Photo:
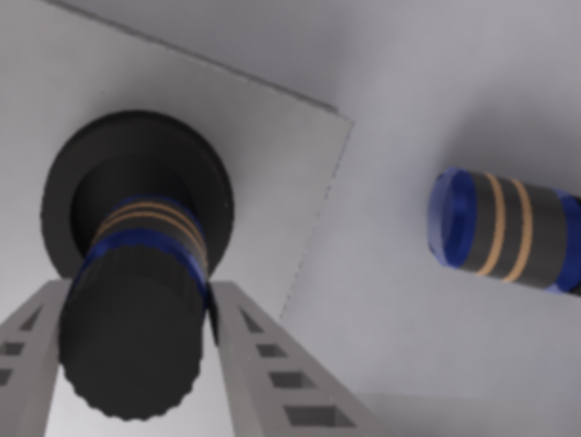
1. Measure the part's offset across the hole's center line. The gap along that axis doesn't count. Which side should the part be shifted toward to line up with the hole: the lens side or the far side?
the lens side

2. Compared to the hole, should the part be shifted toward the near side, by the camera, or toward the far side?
Toward the near side, 3 mm.

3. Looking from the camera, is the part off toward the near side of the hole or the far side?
Far side

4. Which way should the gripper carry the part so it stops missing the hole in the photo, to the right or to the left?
It should carry it to the left.

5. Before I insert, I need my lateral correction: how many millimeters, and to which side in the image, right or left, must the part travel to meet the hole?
6 mm, left

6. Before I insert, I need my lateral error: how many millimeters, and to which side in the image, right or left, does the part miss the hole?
6 mm, right

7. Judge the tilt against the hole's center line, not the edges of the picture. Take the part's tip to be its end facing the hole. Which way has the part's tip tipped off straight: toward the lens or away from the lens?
Toward the lens, by 2°.

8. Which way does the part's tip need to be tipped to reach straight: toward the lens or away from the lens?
Away from the lens, by 2°.

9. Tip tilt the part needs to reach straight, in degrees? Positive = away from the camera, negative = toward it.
+2°
